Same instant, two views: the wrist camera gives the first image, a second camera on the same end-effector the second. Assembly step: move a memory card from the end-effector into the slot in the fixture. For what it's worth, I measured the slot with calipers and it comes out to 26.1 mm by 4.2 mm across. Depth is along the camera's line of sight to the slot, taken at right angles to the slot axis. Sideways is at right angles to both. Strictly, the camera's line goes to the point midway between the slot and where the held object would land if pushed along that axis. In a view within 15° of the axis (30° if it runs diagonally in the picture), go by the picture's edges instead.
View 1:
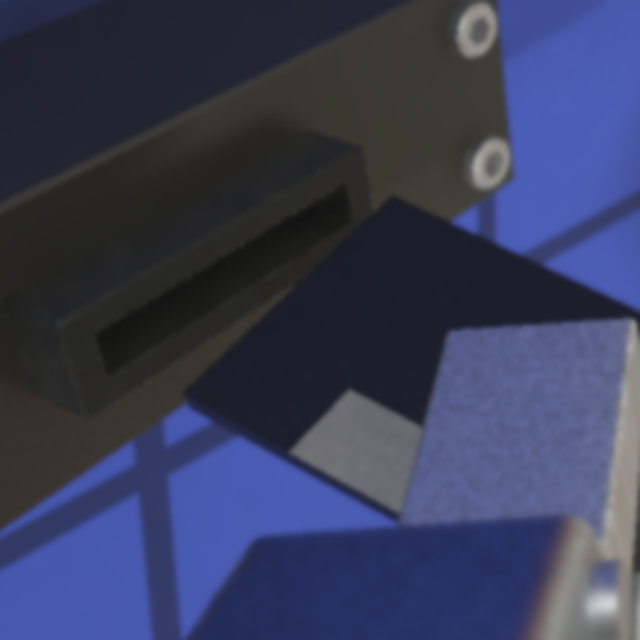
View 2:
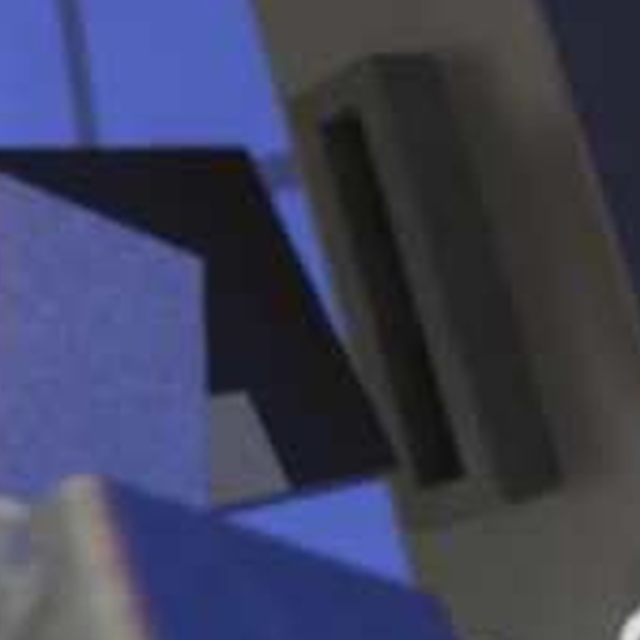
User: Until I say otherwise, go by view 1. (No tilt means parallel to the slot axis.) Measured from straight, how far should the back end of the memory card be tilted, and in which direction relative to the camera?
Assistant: 6°, toward the camera
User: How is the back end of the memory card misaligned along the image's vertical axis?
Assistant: Tilted down
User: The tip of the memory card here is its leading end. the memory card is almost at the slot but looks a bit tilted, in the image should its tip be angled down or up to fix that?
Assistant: its tip should be angled down.
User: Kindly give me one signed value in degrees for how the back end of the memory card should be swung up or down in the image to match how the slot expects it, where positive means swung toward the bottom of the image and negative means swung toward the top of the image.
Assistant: -4°
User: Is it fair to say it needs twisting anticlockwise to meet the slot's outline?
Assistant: No
